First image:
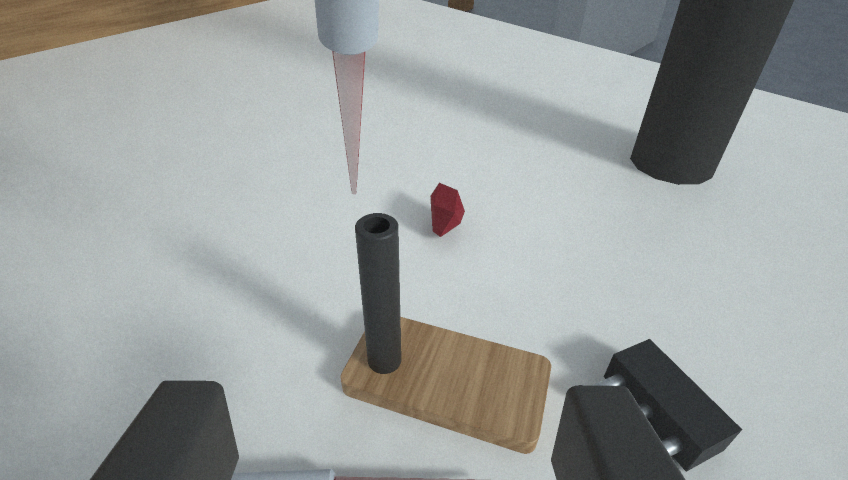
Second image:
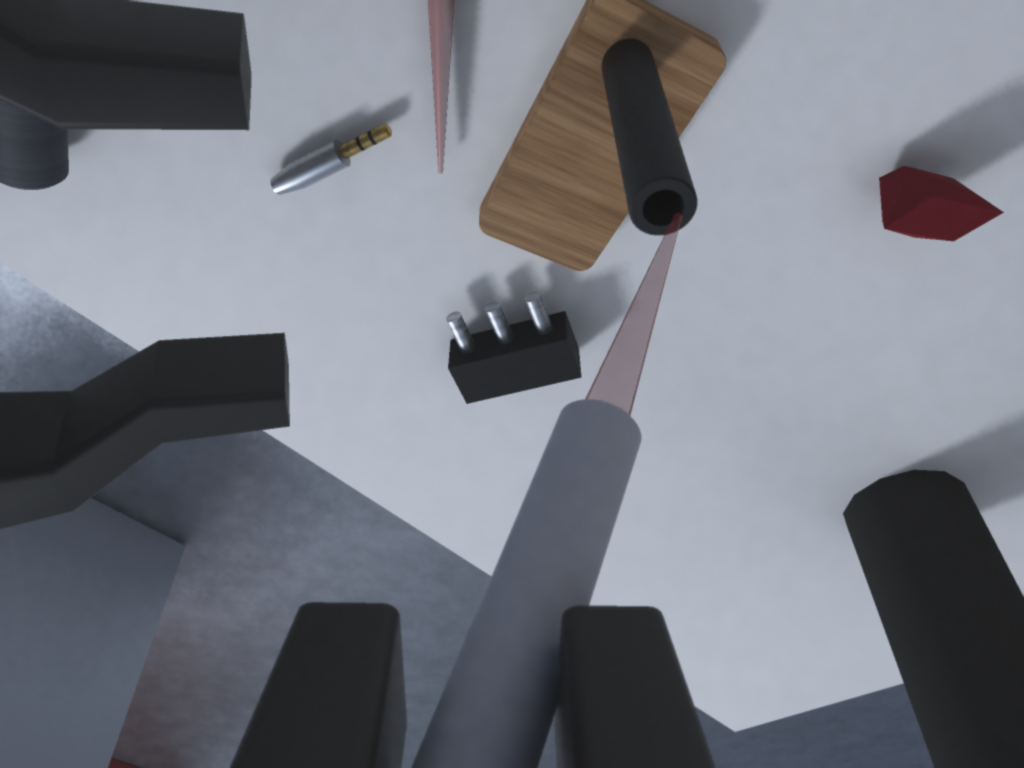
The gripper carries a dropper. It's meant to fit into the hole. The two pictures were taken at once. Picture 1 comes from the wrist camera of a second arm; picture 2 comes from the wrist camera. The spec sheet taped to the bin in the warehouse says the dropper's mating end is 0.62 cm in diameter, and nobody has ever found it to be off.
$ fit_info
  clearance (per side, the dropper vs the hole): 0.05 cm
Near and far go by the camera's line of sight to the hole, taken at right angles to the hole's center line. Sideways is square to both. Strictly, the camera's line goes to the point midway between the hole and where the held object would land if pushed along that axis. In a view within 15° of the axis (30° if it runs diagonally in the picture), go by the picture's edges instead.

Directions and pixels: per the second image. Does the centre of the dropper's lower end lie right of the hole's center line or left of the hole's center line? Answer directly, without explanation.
right

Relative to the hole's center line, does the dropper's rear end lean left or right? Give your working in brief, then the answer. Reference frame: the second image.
Leading end at (678, 216)
50 mm back along its center line: (590, 454)
If it were straight, that would be at (744, 462)
The difference has a component of 147.7 px left
At about 8.89 px/mm, that's 147.7 / 8.89 = 16.6 mm
Its rear end leans asin(16.6 / 50) = 19° that way, so its leading end points right
Answer: left

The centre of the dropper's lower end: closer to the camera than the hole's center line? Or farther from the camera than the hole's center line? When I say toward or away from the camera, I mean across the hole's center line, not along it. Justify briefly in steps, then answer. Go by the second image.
The second image: leading end at (678, 216), hole at (663, 208)
The first image: leading end at (353, 192), hole at (376, 225)
Let g be the gap along the axis, d the offset away from the second image's camera, and s the offset to the right in the second image
s ≈ 1.9 mm
In the second image it looks 1.8 mm out along the axis: 0.55 g + 0.84 d - 0.01 s = 1.8
In the first image it looks 8.5 mm out along the axis: 0.79 g + 0.22 d + 0.58 s = 8.5
Solving: g = 10.7 mm, d = -4.9 mm
Answer: closer
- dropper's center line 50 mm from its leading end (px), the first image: (347, 12)
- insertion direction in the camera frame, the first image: [0.00, 0.76, 0.65]
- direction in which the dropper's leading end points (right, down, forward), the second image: [0.34, -0.69, 0.64]
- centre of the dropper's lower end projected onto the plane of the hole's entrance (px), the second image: (668, 180)
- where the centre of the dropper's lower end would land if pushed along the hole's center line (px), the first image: (357, 226)
